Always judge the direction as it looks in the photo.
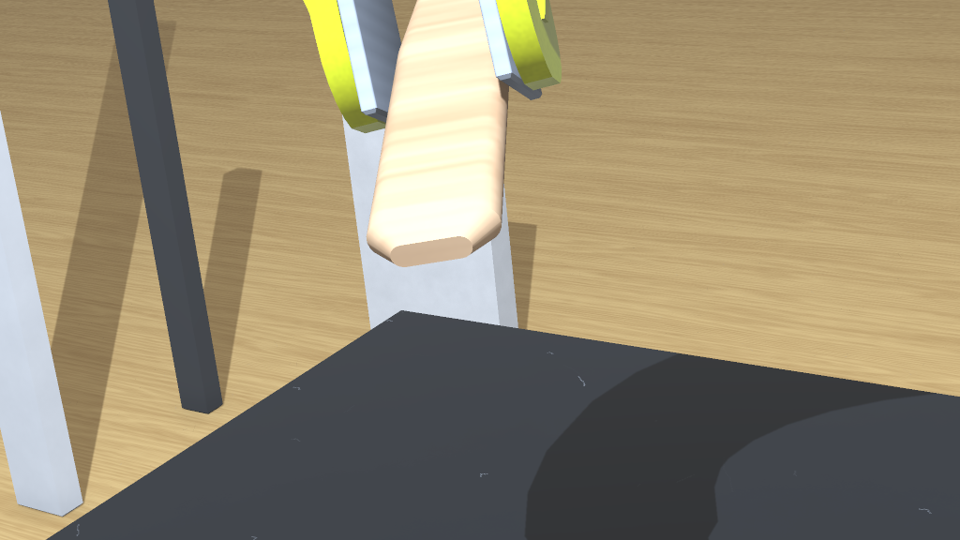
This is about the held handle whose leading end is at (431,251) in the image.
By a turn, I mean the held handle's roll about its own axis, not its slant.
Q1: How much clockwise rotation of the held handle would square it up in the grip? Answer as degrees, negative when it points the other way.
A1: -5
